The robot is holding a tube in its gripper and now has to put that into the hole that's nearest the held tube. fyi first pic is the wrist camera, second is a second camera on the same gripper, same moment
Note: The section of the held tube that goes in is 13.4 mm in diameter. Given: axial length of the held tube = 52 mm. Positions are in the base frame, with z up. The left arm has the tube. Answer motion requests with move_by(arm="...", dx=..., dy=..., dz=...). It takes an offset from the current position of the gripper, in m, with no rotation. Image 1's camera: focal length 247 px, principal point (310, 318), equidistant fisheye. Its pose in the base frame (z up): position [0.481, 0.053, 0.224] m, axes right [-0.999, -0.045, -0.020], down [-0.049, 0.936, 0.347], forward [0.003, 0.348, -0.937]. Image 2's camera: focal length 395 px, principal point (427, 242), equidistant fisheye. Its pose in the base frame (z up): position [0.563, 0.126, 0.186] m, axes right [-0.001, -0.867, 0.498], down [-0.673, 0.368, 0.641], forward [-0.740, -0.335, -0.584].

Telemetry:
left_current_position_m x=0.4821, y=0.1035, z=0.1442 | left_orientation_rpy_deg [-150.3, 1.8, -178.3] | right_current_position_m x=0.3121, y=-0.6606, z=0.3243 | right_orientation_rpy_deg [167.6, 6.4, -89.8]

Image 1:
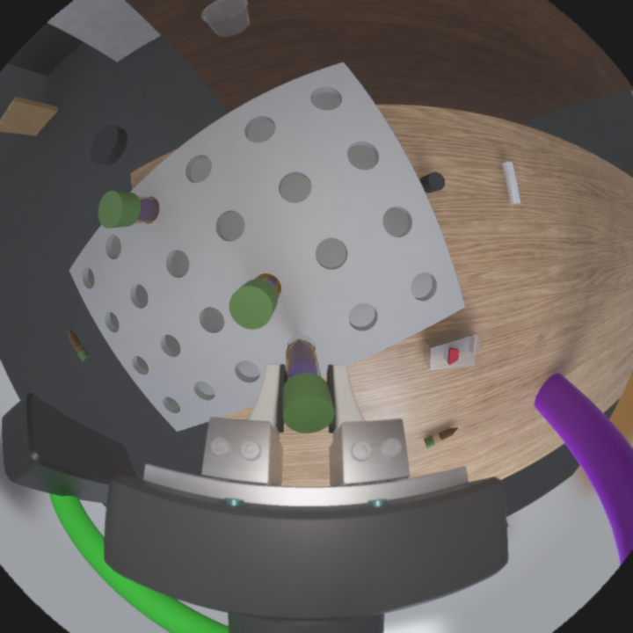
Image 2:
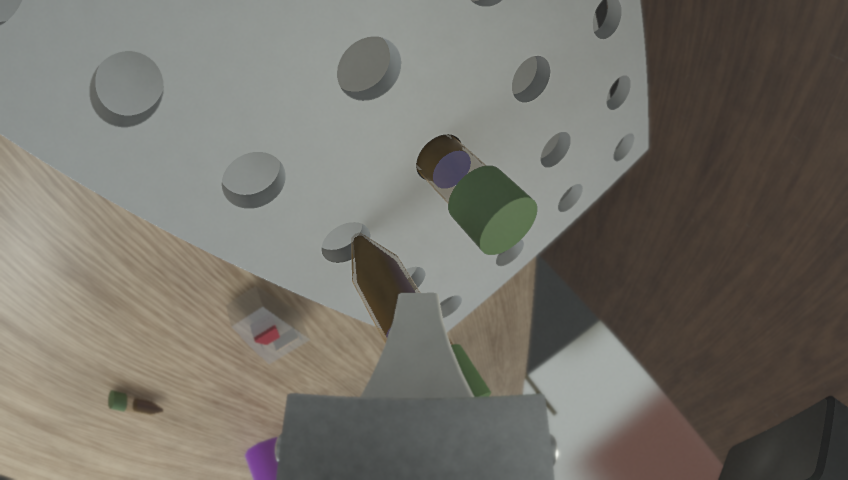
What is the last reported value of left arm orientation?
[-150.3, 1.8, -178.3]
